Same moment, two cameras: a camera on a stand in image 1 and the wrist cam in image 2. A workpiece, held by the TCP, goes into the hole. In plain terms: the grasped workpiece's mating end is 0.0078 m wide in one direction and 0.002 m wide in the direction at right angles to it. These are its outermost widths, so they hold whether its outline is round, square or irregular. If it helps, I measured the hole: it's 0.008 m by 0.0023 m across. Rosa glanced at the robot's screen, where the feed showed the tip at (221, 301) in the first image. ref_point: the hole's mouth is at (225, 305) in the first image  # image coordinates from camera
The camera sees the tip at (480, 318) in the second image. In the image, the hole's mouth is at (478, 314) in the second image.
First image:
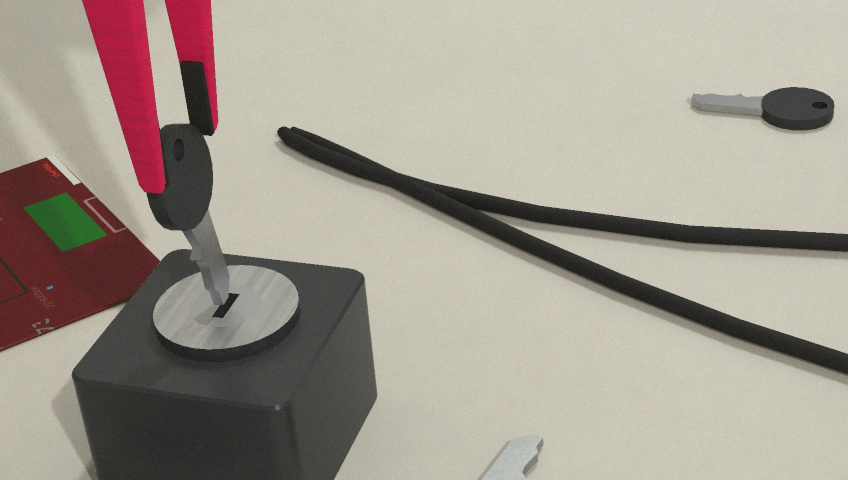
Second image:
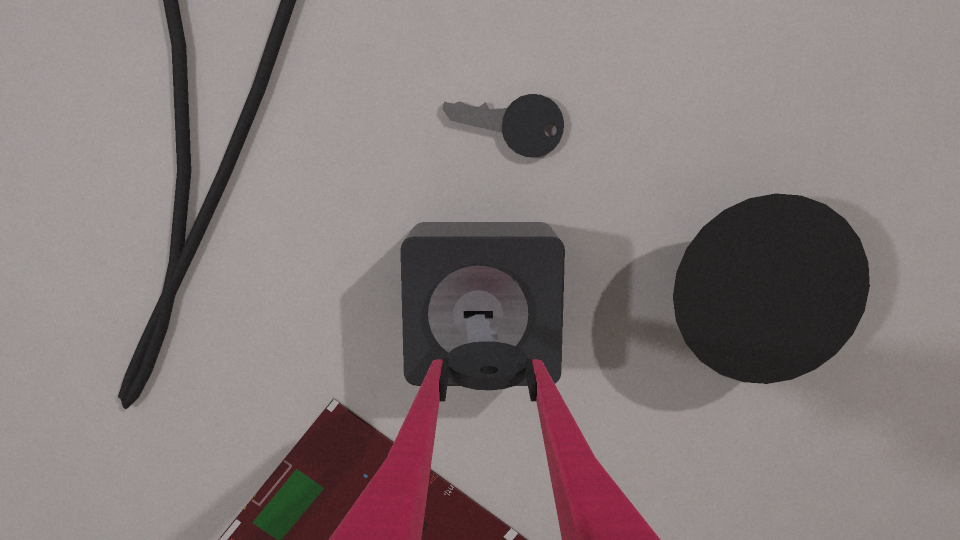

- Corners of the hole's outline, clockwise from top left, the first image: (229, 293), (239, 294), (222, 318), (211, 316)
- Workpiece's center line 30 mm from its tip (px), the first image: (176, 167)
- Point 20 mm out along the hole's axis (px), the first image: (210, 215)
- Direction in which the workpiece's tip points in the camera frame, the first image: [0.19, 0.81, 0.55]
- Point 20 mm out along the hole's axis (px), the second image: (477, 337)
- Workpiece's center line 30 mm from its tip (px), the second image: (487, 368)
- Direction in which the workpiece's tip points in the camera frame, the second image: [-0.06, -0.31, 0.95]
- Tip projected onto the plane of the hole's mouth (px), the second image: (480, 316)
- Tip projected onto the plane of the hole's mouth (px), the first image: (222, 306)
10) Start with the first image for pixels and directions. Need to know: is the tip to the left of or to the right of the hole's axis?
Left
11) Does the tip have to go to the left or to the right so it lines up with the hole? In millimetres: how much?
Right, 0.8 mm
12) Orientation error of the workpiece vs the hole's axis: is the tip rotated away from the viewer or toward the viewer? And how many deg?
0°
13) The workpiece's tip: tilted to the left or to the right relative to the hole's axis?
Right
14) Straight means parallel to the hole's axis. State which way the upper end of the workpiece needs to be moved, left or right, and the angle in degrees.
Right, 7 degrees
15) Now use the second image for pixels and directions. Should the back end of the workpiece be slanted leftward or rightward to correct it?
It should be slanted leftward.
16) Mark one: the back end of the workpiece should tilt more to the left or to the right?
left
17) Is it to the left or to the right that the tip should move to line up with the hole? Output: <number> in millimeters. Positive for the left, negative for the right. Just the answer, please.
0.5
